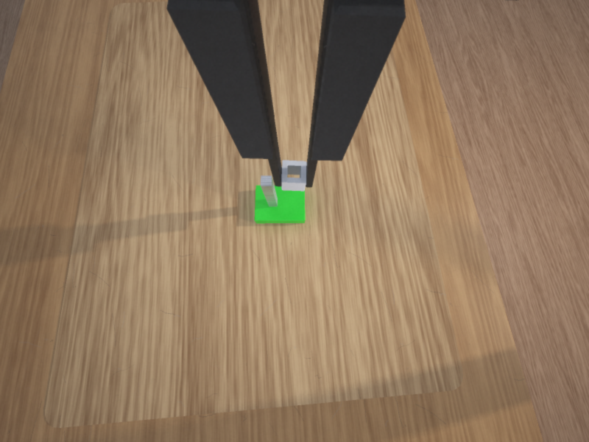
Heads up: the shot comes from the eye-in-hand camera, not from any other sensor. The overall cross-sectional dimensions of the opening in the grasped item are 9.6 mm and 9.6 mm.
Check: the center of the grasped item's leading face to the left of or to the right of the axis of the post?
right
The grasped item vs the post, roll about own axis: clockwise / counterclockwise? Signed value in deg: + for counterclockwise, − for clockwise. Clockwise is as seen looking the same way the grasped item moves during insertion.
-2
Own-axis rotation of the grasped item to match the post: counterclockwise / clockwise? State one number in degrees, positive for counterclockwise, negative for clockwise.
2
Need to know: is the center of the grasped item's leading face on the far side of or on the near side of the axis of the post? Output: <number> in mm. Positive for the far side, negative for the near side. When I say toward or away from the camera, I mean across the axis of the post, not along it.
-5.0
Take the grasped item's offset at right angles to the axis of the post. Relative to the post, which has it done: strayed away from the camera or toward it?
toward
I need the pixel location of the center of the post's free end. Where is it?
[266, 180]
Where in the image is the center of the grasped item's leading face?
[293, 180]
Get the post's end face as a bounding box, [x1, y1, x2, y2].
[260, 175, 271, 185]
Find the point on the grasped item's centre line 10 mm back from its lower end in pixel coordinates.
[293, 174]
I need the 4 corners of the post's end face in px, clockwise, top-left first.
[260, 175], [271, 175], [271, 185], [260, 185]
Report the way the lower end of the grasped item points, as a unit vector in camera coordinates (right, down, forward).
[-0.06, 0.27, 0.96]
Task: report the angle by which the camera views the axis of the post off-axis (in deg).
25
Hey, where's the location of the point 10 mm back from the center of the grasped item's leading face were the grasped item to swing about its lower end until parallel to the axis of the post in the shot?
[293, 174]
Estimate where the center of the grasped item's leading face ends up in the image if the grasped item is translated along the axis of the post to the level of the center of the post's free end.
[293, 182]
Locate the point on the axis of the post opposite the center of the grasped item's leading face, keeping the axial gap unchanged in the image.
[265, 179]
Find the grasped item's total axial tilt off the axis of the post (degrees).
3
